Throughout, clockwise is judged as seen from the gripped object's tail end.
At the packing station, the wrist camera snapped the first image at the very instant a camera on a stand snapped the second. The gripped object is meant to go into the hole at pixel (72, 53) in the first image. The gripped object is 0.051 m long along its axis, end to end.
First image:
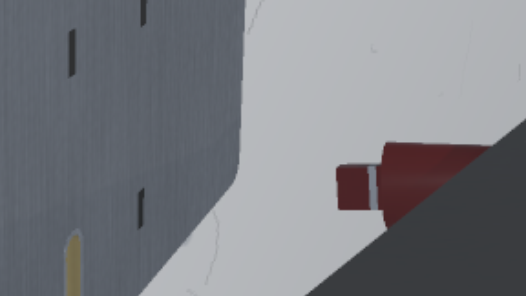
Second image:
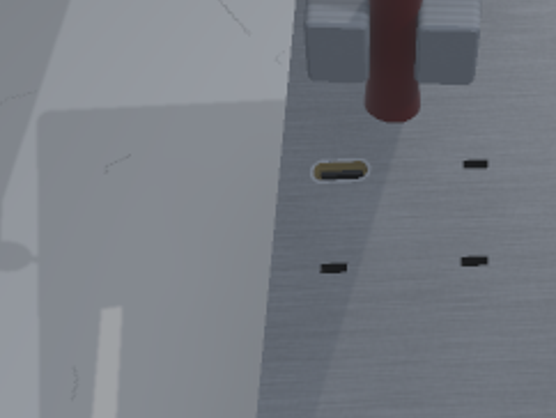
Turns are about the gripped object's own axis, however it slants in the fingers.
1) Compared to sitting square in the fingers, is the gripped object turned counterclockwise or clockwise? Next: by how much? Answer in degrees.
Clockwise, 9°
